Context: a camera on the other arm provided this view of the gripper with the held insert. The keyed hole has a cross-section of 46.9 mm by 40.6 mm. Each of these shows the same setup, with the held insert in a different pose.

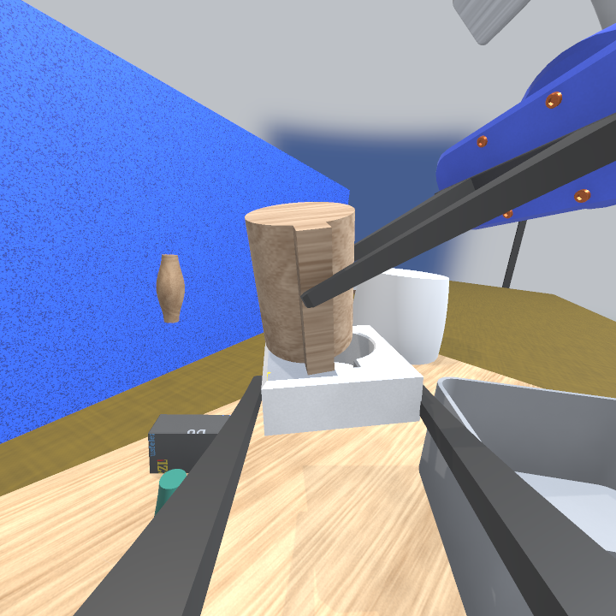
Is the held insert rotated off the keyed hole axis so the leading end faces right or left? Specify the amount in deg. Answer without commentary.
right, 1.6°
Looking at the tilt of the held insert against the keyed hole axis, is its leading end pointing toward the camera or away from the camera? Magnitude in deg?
away, 15.2°
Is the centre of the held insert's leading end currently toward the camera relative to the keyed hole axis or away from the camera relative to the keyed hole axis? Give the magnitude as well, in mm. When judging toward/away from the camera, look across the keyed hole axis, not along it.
toward, 9 mm
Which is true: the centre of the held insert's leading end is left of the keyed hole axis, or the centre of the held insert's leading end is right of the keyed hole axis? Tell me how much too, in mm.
left, 11 mm
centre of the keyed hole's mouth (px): [331, 342]
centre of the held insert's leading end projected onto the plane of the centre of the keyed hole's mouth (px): [308, 349]

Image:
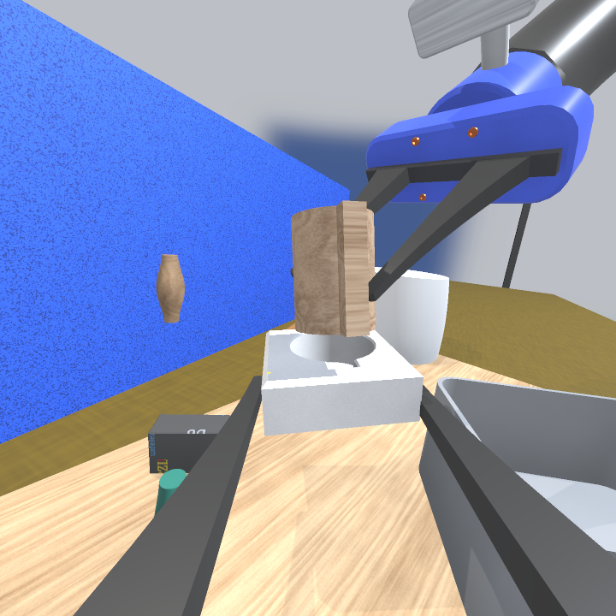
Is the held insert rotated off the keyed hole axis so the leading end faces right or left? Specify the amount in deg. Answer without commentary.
right, 1.7°
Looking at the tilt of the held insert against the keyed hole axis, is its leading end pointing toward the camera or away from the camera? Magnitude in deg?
toward, 10.8°
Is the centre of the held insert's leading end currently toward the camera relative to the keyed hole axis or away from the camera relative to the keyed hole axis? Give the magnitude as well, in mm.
away, 4 mm
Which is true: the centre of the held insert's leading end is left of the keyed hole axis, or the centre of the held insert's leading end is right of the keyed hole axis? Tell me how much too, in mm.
right, 2 mm
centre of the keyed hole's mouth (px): [331, 342]
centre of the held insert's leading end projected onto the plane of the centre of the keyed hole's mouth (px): [335, 340]

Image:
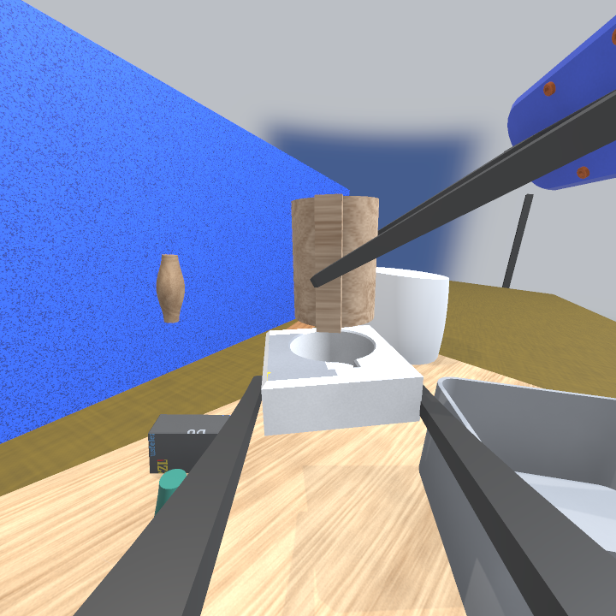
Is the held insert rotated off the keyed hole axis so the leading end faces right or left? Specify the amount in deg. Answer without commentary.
left, 0.2°
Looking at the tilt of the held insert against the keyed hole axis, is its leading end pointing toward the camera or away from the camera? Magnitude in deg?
away, 0.5°
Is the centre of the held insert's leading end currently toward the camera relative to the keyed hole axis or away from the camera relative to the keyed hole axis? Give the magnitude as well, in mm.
away, 7 mm
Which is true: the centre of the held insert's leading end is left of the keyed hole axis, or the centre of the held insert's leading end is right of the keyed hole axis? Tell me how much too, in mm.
right, 1 mm
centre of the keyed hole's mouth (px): [331, 342]
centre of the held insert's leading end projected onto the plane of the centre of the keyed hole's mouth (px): [333, 337]

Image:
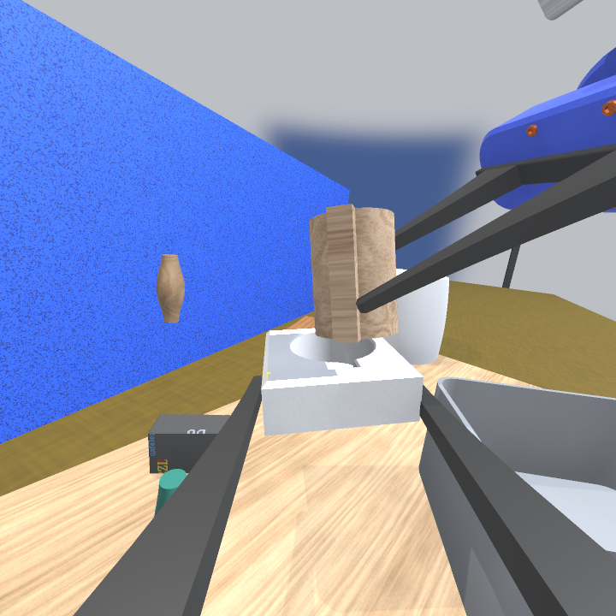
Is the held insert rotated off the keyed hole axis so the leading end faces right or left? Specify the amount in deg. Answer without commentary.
right, 3.2°
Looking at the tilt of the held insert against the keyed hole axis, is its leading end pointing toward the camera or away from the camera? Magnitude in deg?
toward, 10.2°
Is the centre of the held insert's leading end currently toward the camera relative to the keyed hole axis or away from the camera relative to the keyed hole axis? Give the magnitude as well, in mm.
away, 2 mm
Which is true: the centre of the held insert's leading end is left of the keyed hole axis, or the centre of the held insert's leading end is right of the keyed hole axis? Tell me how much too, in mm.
right, 12 mm
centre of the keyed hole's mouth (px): [331, 342]
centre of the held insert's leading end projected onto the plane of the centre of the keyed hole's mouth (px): [355, 341]

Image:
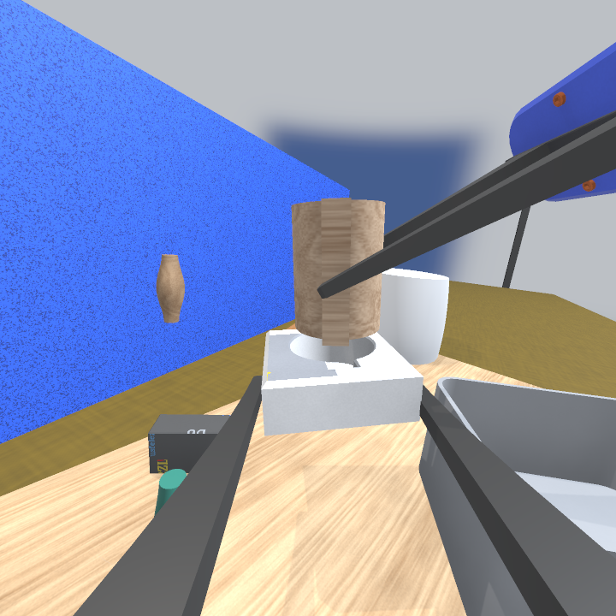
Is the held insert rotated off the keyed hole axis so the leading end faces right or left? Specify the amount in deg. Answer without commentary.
left, 0.1°
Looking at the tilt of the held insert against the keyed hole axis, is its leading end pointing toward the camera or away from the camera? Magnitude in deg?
away, 0.2°
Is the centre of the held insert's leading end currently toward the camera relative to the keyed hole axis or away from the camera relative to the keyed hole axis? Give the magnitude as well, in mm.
toward, 1 mm
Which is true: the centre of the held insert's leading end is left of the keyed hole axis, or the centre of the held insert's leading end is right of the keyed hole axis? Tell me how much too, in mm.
right, 3 mm
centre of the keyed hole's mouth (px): [331, 342]
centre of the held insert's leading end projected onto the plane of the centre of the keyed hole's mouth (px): [336, 343]

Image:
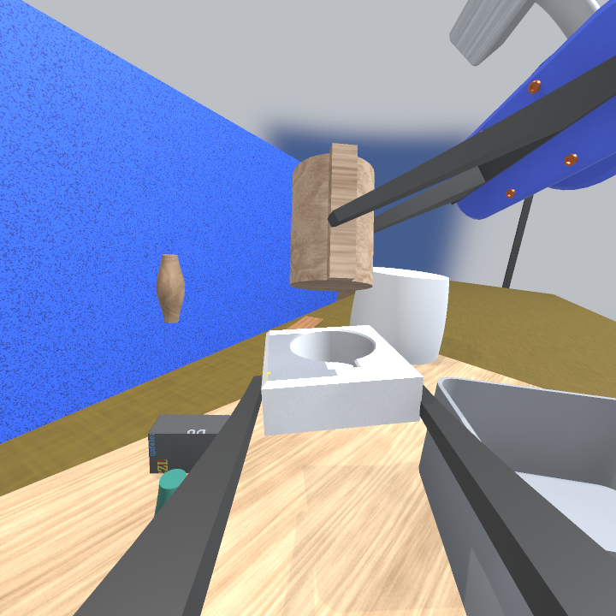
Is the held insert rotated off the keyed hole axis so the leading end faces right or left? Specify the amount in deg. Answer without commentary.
left, 1.3°
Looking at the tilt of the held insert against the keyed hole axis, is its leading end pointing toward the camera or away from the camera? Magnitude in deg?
toward, 17.8°
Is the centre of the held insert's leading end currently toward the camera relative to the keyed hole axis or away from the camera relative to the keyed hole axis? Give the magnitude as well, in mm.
away, 4 mm
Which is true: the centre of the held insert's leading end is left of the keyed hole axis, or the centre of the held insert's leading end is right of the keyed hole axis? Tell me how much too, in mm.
0 mm
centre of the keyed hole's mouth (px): [331, 342]
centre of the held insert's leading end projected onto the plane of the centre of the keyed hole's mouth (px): [330, 339]

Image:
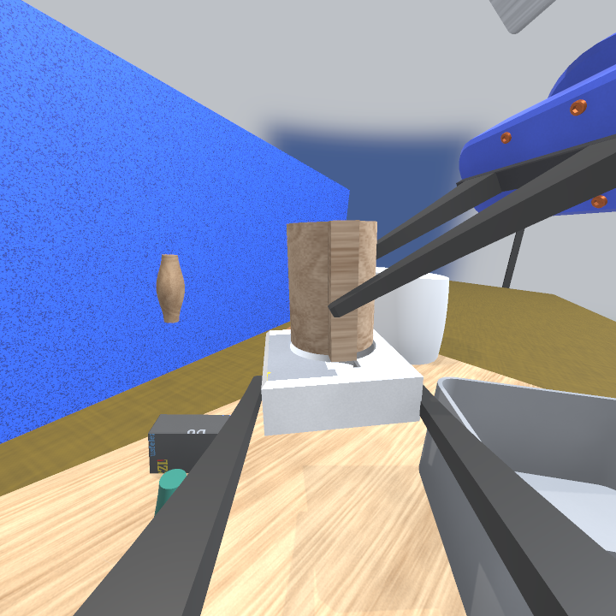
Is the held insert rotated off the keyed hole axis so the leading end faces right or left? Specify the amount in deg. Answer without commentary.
0.0°
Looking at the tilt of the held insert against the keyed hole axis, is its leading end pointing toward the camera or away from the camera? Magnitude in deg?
0.0°
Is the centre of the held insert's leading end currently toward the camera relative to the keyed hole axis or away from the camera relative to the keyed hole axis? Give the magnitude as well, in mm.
0 mm
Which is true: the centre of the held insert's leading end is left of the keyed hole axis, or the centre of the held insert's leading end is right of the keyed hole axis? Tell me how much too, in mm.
0 mm
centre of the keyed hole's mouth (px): [331, 342]
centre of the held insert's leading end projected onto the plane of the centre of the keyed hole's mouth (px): [331, 342]
